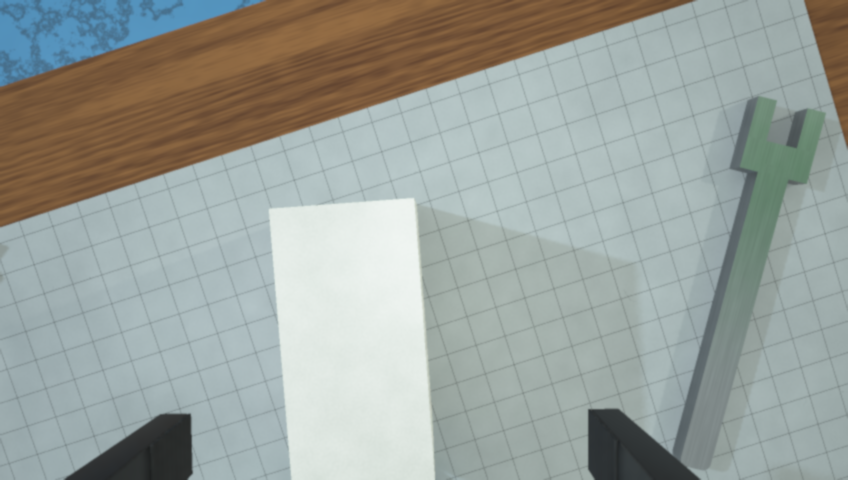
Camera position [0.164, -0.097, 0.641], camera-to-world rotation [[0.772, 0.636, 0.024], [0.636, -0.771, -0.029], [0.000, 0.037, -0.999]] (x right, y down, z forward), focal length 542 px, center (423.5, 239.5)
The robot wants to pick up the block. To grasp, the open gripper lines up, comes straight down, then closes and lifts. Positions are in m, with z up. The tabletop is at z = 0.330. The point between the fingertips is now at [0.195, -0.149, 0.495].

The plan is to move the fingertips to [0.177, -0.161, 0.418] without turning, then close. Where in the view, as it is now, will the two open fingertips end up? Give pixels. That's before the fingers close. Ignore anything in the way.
[220, 359] and [480, 356]

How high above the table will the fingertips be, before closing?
0.088 m

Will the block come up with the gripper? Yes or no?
No
